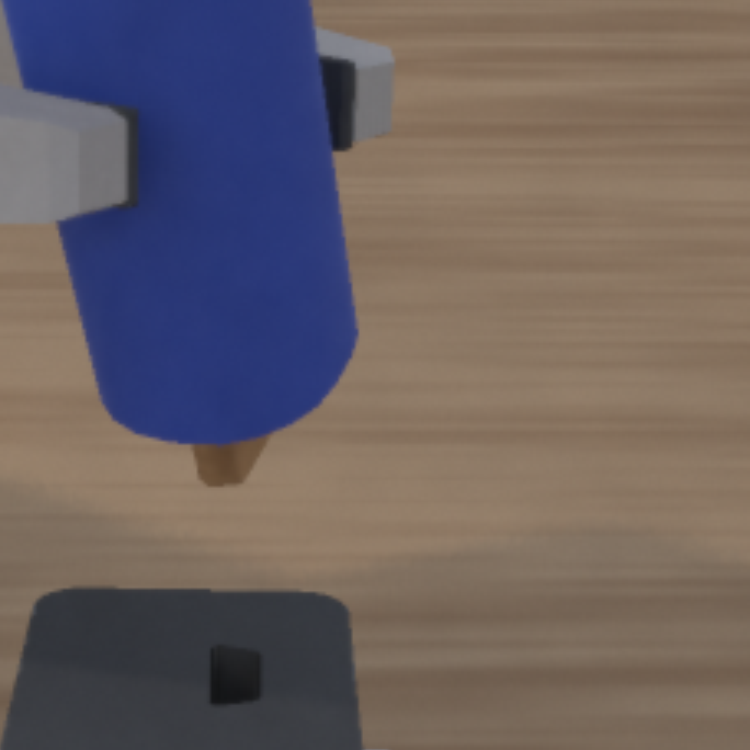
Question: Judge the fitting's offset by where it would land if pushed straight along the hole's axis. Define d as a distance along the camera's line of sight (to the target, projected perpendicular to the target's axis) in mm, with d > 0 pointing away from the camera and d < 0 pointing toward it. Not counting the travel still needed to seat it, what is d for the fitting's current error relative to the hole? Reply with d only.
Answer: 4.7

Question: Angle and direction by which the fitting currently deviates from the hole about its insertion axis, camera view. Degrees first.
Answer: 23° clockwise

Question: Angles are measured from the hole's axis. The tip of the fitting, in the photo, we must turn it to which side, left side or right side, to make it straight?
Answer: left

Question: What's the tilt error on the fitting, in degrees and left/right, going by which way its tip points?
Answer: 10° right

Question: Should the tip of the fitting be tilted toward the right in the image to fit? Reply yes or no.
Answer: no

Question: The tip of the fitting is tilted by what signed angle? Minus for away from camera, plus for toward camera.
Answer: -21°

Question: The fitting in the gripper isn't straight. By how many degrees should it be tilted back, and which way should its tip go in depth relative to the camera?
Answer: 21°, tip toward the camera

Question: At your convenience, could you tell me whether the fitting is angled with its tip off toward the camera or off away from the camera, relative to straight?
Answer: Away
